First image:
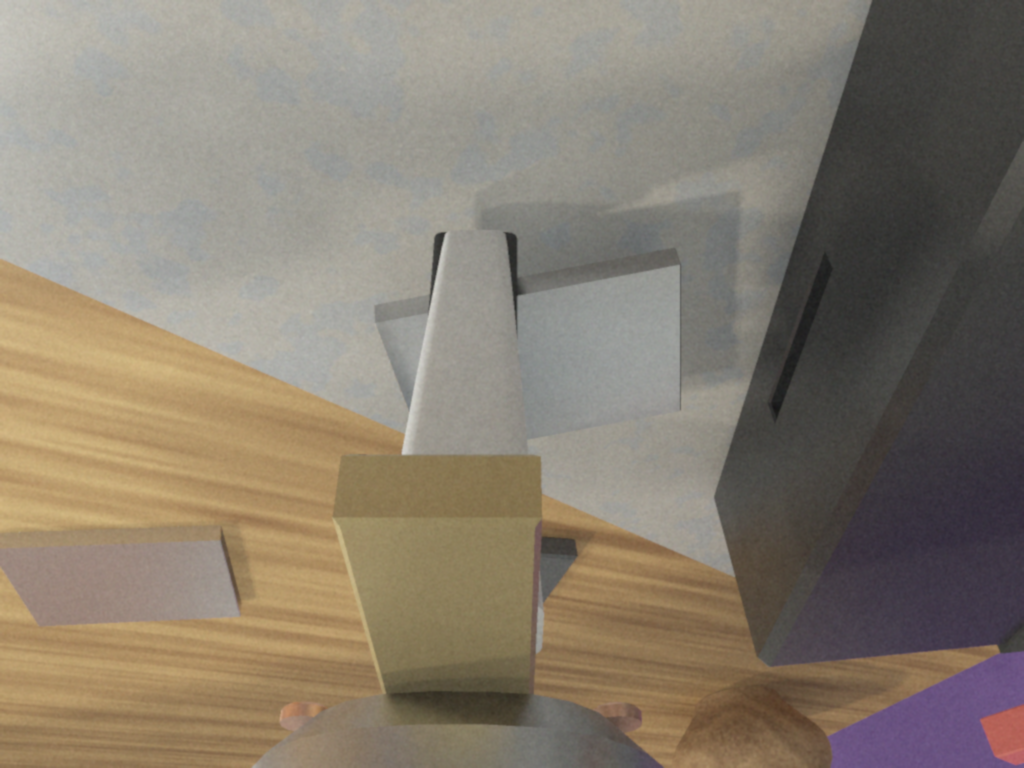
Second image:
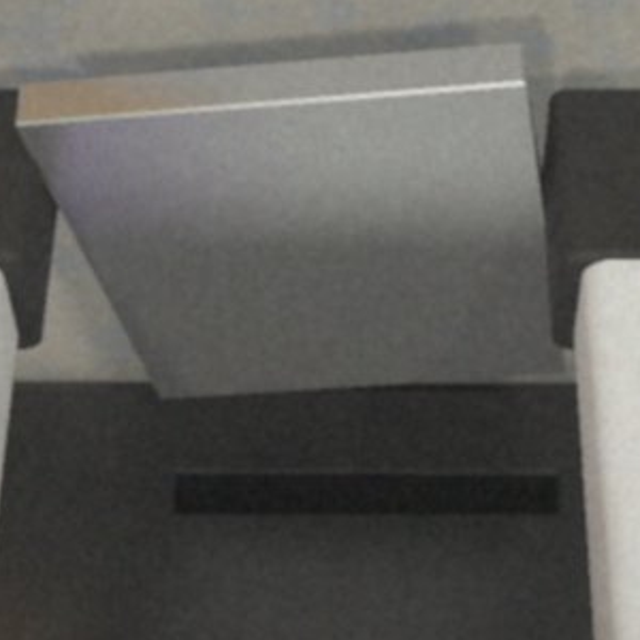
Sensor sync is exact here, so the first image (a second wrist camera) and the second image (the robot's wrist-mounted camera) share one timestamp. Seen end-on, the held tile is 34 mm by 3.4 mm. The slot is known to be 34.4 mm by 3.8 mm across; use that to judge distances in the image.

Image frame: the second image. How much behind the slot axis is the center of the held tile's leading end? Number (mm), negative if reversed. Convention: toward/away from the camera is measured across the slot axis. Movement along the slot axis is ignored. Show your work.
The second image: leading end at (361, 368), slot at (366, 491)
The first image: leading end at (678, 336), slot at (796, 342)
Let g be the gap along the axis, d the offset away from the second image's camera, and s the offset to the right in the second image
s ≈ -0.4 mm
In the second image it looks 10.2 mm out along the axis: 0.42 g + 0.91 d = 10.2
In the first image it looks 16.9 mm out along the axis: 0.94 g + 0.22 d - 0.27 s = 16.9
Solving: g = 17.1 mm, d = 3.3 mm
Answer: 3.3
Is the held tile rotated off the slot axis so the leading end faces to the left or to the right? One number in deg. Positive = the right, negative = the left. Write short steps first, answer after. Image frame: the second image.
Leading end at (361, 368)
30 mm back along its center line: (299, 182)
If it were straight, that would be at (360, 170)
The difference has a component of 60.9 px to the left
At about 14.03 px/mm, that's 60.9 / 14.03 = 4.3 mm
Its rear end leans asin(4.3 / 30) = 8° that way, so its leading end points to the right
Answer: 8
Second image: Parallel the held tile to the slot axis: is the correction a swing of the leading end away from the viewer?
No
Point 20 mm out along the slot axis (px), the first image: (664, 352)
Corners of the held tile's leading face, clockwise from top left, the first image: (675, 247), (681, 264), (681, 410), (676, 394)
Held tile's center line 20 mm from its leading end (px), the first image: (548, 360)
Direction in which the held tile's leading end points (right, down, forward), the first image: [0.98, -0.19, -0.03]
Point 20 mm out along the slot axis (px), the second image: (366, 388)
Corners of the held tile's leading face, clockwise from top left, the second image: (163, 363), (563, 337), (565, 374), (161, 399)
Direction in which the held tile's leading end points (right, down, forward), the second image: [0.14, 0.51, 0.85]
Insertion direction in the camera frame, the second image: [0.00, 0.54, 0.84]
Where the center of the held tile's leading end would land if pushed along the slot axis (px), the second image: (361, 457)
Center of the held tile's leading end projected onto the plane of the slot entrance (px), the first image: (789, 328)
